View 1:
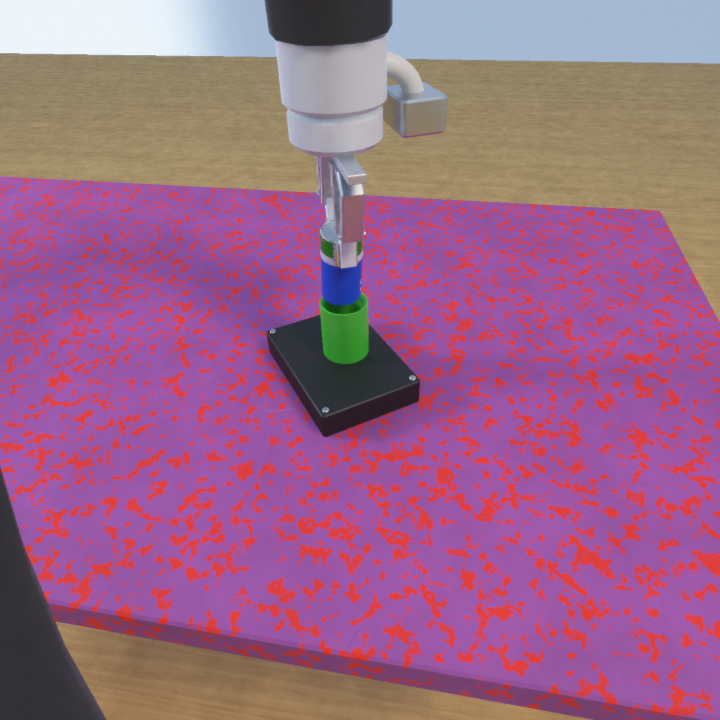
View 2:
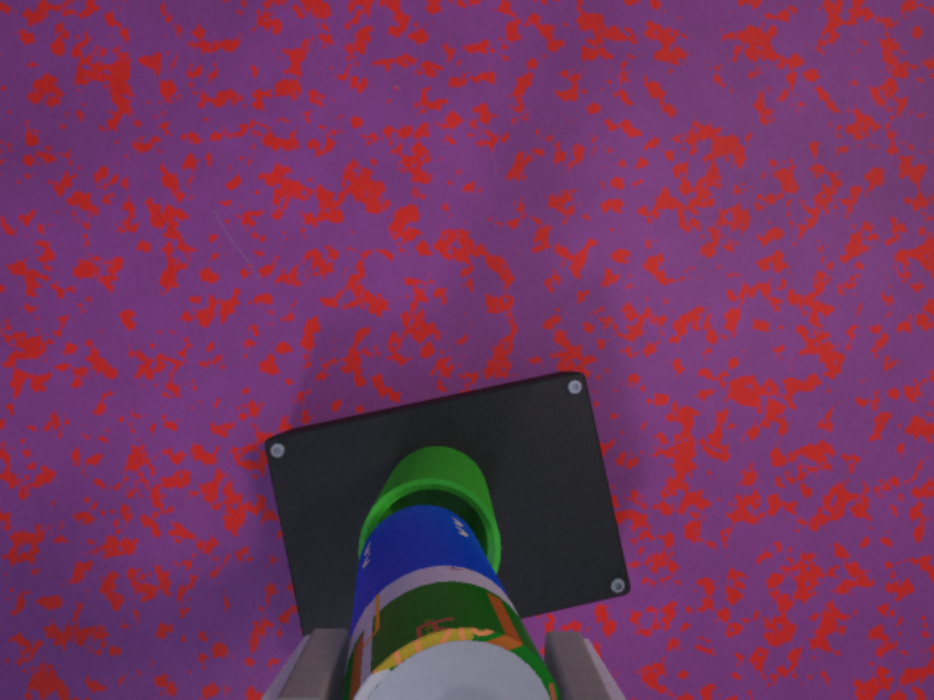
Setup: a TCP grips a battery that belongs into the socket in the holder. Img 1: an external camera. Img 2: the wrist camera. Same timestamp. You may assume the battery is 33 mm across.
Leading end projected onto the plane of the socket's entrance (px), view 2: (423, 554)
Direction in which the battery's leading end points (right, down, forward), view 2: [-0.18, 0.04, 0.98]
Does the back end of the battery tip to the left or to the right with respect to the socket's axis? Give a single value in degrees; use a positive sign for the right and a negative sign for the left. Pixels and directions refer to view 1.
3
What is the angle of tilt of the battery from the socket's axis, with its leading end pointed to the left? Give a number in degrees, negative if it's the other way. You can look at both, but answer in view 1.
3
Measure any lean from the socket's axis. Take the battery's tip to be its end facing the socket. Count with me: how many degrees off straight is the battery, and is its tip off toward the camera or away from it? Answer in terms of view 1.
8 degrees, away from the camera.
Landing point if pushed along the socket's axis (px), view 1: (341, 300)
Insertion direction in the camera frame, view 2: [-0.03, 0.03, 1.00]
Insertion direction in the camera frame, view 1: [0.02, 0.77, 0.64]
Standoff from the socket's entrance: 0.0081 m
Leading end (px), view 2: (421, 566)
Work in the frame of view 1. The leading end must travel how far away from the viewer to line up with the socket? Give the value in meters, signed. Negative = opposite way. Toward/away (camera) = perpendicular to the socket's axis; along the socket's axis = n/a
-0.0017
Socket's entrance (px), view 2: (429, 549)
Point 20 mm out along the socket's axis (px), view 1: (342, 281)
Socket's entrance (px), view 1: (343, 301)
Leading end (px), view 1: (341, 292)
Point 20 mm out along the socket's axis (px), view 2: (425, 583)
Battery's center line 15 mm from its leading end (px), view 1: (341, 278)
